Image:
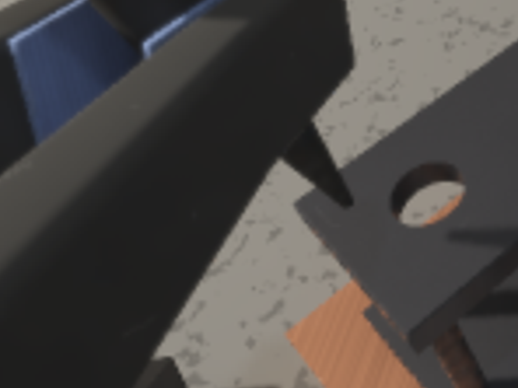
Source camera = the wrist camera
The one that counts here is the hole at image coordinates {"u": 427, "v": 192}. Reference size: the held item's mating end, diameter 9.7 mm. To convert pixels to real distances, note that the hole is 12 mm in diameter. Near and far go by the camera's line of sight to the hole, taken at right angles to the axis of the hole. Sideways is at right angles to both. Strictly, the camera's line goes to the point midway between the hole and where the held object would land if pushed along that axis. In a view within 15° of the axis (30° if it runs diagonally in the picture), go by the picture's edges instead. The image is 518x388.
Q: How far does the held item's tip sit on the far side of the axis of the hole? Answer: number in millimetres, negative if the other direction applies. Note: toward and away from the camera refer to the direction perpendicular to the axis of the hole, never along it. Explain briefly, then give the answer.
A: Tip at [347, 202], hole at [427, 192]
Gap along the axis ≈ 10.6 mm
Pushed straight in, it lands at [368, 239]
Its miss has a component of 11.1 px closer to the camera
Scale that way ≈ 4.87 px/mm
Offset = 11.1 / 4.87 = 2.3 mm
Answer: -2.3

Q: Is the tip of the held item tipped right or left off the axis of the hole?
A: right

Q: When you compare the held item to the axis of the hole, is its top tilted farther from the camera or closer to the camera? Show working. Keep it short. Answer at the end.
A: Tip at [347, 202]
10 mm back along its center line: [323, 173]
If it were straight, that would be at [326, 165]
The difference has a component of 5.2 px closer to the camera
At about 5.1 px/mm, that's 5.2 / 5.1 = 1.0 mm
Its top leans asin(1.0 / 10) = 6° that way, so its tip points farther from the camera
Answer: closer

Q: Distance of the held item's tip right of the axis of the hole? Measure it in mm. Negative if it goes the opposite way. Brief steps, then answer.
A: Tip at [347, 202], hole at [427, 192]
Gap along the axis ≈ 10.6 mm
Pushed straight in, it lands at [368, 239]
Its miss has a component of 73.3 px left
Scale that way ≈ 6.86 px/mm
Offset = 73.3 / 6.86 = 10.7 mm
Answer: -10.7
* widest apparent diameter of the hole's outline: 80 px
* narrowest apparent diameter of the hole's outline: 57 px
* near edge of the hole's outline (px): [441, 218]
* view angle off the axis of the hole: 38°
